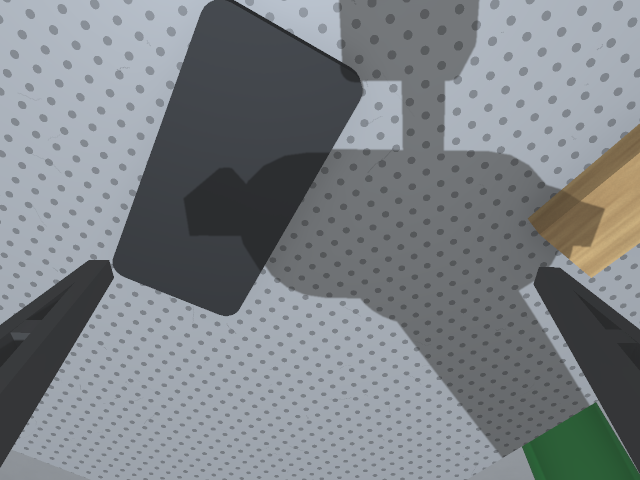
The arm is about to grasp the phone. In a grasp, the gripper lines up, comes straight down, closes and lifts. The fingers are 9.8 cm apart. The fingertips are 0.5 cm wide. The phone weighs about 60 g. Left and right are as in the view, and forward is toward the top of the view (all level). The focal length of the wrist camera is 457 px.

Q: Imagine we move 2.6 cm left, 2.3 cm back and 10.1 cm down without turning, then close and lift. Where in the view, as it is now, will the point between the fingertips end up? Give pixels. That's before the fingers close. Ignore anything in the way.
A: (265, 180)

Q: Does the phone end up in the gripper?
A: No
